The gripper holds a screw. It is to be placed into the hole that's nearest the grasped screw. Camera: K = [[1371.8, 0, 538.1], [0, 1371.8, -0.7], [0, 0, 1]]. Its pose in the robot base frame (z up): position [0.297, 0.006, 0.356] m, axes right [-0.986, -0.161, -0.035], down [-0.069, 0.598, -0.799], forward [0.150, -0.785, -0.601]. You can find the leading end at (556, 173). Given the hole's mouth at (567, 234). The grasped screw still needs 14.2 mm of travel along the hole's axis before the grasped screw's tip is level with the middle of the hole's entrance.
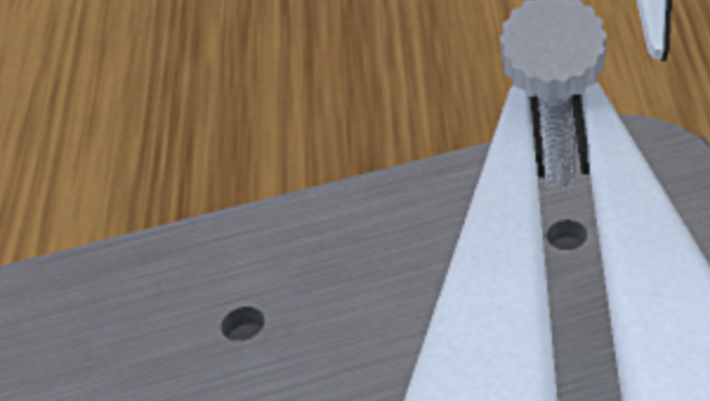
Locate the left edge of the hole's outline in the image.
(546, 235)
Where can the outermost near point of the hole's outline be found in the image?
(567, 250)
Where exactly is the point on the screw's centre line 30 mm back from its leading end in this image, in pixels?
(554, 69)
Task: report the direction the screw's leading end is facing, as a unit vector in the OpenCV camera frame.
[0.02, 0.59, 0.81]
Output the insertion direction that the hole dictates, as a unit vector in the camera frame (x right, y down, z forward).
[0.04, 0.80, 0.60]
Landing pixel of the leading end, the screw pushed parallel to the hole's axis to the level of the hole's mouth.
(559, 235)
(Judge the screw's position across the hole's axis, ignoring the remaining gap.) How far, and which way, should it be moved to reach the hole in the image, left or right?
1.3 mm right
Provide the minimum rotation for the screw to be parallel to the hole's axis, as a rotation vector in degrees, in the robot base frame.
[17, 3, 0]
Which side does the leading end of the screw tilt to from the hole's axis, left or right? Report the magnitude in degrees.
left, 0.4°
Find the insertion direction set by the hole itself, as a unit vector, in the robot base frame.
[0.00, 0.00, -1.00]
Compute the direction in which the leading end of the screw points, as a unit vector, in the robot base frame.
[0.06, -0.29, -0.96]
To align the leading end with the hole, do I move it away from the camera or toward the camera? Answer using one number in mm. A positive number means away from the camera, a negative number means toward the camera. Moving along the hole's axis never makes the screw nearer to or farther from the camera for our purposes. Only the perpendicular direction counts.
0.2
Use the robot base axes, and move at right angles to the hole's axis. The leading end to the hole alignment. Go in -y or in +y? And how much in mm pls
-y, 0.4 mm
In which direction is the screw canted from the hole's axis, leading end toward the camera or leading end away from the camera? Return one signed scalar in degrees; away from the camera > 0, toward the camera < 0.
17.2
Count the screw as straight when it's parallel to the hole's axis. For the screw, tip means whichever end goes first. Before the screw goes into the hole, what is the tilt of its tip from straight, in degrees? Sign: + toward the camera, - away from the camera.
-17.2°
